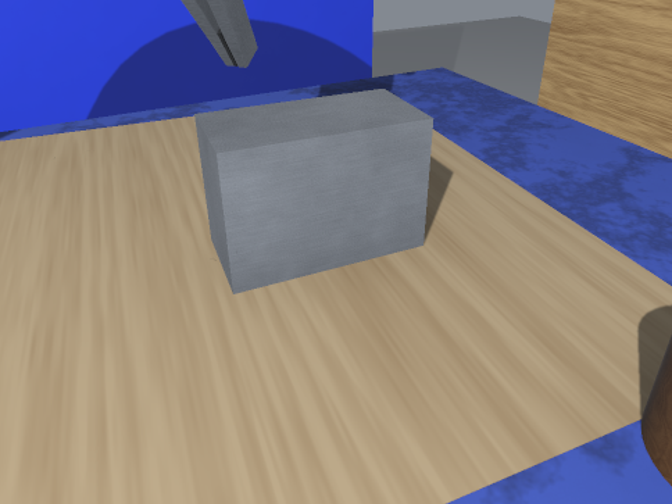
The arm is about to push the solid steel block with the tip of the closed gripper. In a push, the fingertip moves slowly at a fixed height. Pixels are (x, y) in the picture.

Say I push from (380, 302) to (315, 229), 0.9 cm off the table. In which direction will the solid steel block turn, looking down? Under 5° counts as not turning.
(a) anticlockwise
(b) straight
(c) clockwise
b
